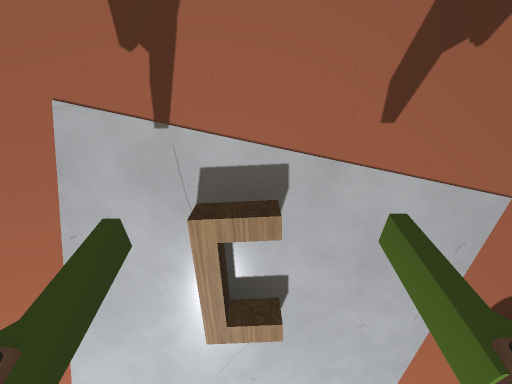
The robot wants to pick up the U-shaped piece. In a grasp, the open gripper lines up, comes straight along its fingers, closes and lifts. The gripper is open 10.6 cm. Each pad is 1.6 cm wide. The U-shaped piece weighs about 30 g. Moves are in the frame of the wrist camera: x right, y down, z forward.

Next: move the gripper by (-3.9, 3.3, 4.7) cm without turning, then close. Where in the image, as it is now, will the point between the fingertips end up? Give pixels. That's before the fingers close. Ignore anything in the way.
(190, 273)

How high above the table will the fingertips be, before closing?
1.4 cm

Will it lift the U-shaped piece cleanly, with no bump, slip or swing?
Yes

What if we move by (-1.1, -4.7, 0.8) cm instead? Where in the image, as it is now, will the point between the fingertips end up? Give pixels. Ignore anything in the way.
(230, 122)

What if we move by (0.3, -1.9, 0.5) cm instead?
(261, 184)
